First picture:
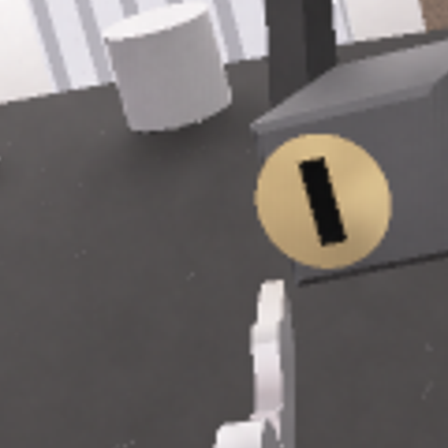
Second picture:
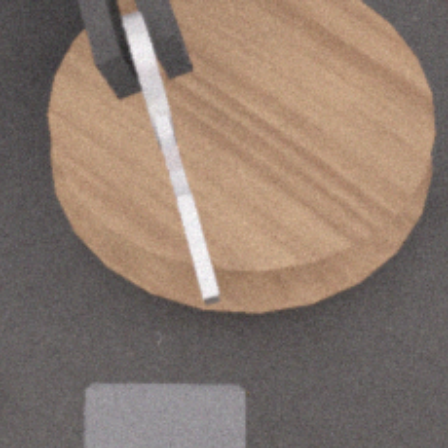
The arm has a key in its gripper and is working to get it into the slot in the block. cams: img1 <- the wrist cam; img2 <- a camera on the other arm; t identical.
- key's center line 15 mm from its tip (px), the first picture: [273, 372]
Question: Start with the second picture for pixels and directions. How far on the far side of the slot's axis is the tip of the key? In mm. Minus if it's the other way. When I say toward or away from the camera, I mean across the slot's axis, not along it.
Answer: 5.0
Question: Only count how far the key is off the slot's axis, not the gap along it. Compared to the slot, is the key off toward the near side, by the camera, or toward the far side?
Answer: Toward the far side, 5.0 mm.
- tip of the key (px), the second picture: [212, 300]
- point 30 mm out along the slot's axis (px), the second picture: [198, 194]
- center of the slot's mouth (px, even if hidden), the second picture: [197, 393]
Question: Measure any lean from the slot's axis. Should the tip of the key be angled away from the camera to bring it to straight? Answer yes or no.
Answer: yes
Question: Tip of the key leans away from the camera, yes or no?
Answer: No
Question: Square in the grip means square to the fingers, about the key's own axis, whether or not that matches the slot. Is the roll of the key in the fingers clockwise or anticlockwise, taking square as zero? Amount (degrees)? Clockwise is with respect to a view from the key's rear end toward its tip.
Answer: 11.2° anticlockwise
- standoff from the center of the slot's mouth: 14.9 mm
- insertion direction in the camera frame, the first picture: [0.26, -0.39, 0.89]
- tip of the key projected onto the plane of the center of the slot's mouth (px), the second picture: [211, 398]
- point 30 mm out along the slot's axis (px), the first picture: [233, 289]
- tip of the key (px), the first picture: [274, 293]
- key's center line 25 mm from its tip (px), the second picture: [176, 170]
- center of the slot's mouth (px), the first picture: [322, 201]
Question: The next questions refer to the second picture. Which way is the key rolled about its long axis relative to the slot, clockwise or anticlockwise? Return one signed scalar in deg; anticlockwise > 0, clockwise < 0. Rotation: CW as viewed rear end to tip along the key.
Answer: -7.5
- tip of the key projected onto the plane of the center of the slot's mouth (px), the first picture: [315, 249]
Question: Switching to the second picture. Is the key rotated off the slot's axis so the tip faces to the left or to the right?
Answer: right
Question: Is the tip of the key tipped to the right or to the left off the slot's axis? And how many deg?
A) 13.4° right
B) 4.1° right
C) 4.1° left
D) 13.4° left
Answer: A
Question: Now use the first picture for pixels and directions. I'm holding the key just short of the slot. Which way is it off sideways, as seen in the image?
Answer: Left.
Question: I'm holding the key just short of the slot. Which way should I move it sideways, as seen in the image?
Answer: Right.
